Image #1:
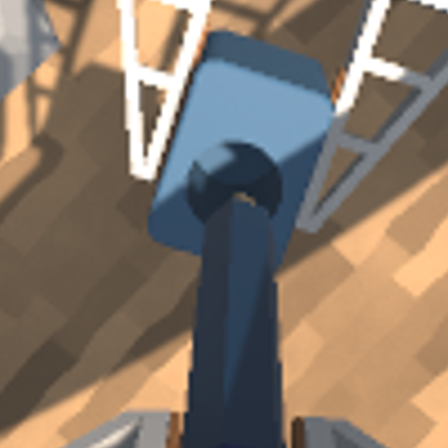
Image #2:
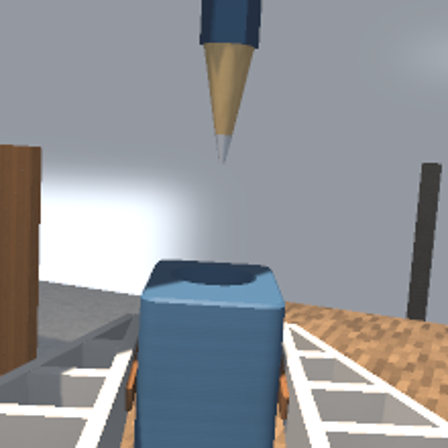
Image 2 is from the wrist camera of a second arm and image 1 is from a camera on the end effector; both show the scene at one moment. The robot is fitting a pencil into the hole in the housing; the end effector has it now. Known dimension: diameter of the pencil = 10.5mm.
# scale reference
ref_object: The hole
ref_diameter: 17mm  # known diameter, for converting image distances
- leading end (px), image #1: (240, 194)
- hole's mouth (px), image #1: (234, 188)
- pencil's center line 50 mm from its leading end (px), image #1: (238, 297)
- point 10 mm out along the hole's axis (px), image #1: (233, 203)
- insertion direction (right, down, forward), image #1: [0.01, -0.31, 0.95]
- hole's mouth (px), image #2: (213, 275)
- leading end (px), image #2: (221, 163)
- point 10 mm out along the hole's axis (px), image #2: (216, 224)
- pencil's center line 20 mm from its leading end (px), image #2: (228, 50)
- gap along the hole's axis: 22.1 mm
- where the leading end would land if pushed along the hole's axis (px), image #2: (214, 281)
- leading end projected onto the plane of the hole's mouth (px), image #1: (242, 161)
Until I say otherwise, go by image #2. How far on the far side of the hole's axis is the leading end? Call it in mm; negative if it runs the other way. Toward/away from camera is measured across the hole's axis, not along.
-5.0
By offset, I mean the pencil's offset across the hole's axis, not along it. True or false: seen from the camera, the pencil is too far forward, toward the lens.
True
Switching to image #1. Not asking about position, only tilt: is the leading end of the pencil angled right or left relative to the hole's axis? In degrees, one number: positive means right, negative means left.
0
